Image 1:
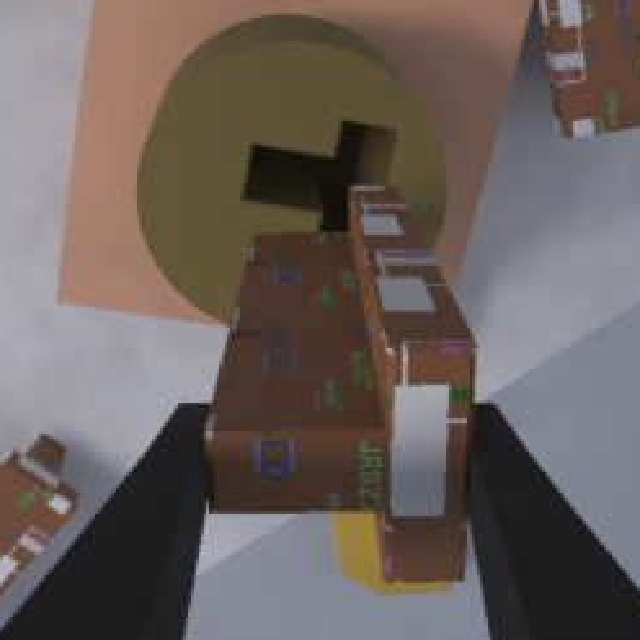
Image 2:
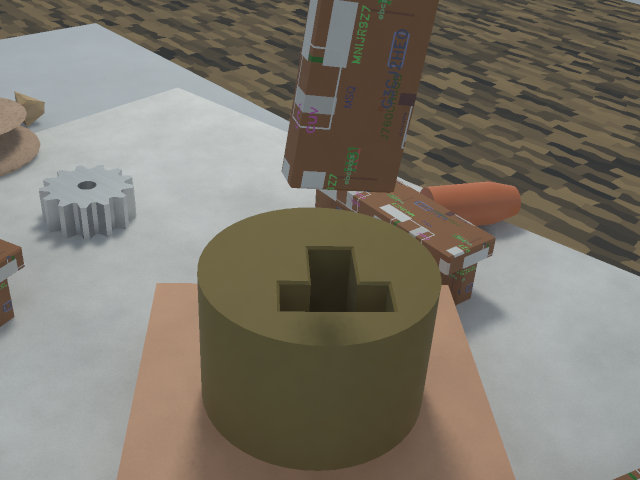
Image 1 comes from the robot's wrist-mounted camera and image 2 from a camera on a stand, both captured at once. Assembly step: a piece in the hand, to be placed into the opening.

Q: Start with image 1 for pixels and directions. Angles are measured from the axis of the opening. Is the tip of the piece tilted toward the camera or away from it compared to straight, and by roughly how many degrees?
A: Away from the camera, 9°

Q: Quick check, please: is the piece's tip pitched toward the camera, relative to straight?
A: No

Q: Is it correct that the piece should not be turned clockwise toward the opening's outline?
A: No

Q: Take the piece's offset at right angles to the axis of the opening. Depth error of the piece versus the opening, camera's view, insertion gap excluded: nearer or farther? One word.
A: farther

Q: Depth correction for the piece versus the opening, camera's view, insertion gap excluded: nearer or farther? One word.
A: nearer

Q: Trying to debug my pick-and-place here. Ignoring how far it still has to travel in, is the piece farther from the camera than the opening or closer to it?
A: Farther

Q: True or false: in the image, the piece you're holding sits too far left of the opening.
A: True

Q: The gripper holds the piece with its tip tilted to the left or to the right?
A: The tip is tilted to the right.

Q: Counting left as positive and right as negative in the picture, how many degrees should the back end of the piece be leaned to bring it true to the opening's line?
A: -2°
